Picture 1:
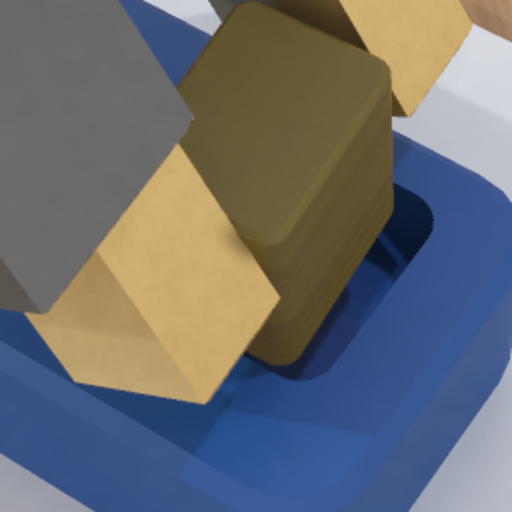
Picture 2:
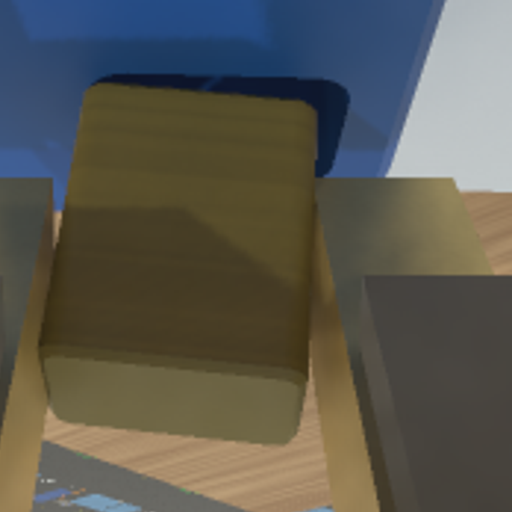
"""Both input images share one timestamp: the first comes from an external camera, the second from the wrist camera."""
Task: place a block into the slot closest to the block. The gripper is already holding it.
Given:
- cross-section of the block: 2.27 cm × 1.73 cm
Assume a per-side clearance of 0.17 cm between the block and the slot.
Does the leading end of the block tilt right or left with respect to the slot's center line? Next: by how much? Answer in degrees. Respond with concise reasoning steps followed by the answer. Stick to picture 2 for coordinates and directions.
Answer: Leading end at (199, 133)
20 mm back along its center line: (178, 329)
If it were straight, that would be at (200, 330)
The difference has a component of 22.1 px left
At about 11.13 px/mm, that's 22.1 / 11.13 = 2.0 mm
Its tail end leans asin(2.0 / 20) = 6° that way, so its leading end points right
Answer: right, 6 degrees

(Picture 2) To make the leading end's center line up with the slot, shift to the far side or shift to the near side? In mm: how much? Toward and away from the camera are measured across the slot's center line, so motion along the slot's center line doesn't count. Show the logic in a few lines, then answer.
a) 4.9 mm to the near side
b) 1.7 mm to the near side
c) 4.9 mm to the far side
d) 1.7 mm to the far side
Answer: Picture 2: leading end at (199, 133), slot at (214, 132)
Picture 1: leading end at (272, 250), slot at (295, 253)
Let g be the gap along the axis, d the offset away from picture 2's camera, and s the offset to the right in picture 2
s ≈ -1.6 mm
In picture 2 it looks 0.1 mm out along the axis: 0.86 g + 0.51 d = 0.1
In picture 1 it looks -2.3 mm across the axis (right is positive): 0.88 d + 0.48 s = -2.3
Solving: g = 1.1 mm, d = -1.7 mm
Answer: d

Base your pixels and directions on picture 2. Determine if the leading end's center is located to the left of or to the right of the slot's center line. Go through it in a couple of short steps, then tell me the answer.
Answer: Leading end at (199, 133), slot at (214, 132)
Gap along the axis ≈ 1.2 mm
Pushed straight in, it lands at (199, 123)
Its miss has a component of 15.3 px left
Scale that way ≈ 9.79 px/mm
Offset = 15.3 / 9.79 = 1.6 mm
Answer: left

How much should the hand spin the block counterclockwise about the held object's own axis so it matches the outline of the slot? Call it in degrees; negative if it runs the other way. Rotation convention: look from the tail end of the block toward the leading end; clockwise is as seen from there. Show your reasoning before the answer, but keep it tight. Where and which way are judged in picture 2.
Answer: Across its leading end, its midline runs from (95, 124) to (304, 143)
Matched to the slot, that would run from (95, 121) to (304, 145)
So it's rolled about 2° counterclockwise
Answer: -2
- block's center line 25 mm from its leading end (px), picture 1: (259, 123)
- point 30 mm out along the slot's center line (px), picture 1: (297, 75)
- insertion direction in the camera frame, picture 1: [0.05, 0.58, 0.81]
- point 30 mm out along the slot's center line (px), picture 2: (220, 440)
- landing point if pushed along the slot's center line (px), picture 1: (272, 257)
